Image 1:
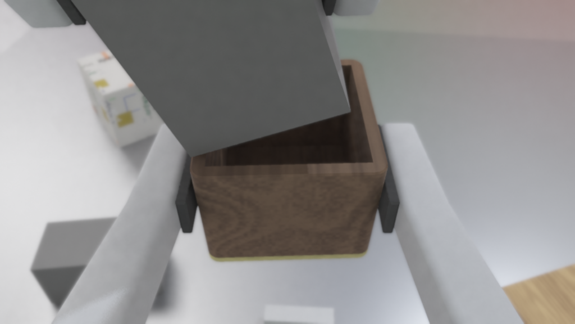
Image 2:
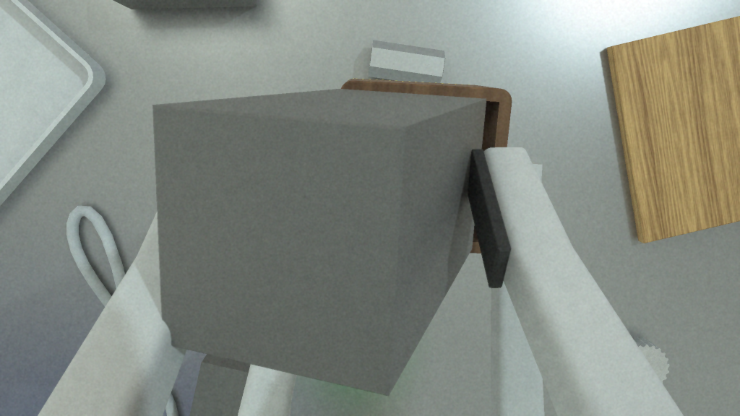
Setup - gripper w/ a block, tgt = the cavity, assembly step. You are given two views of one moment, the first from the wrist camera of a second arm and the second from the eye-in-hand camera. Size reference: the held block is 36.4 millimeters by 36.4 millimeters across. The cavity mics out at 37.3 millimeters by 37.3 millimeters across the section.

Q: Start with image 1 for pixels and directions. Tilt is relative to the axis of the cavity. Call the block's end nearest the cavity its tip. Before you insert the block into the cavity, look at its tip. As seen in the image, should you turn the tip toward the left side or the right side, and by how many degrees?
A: The left side, 20 degrees
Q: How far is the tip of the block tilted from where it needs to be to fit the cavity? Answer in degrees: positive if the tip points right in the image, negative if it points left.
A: +20°
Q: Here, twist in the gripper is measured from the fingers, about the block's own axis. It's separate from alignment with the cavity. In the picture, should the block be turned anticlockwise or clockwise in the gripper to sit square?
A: anticlockwise
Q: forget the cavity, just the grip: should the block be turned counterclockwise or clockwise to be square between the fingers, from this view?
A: counterclockwise
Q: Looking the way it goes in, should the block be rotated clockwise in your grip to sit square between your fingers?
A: No
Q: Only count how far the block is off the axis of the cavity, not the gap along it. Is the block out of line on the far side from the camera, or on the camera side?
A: On the far side from the camera, 1.5 mm.
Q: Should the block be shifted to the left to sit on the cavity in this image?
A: No
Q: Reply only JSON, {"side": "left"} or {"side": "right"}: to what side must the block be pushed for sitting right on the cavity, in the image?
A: {"side": "right"}
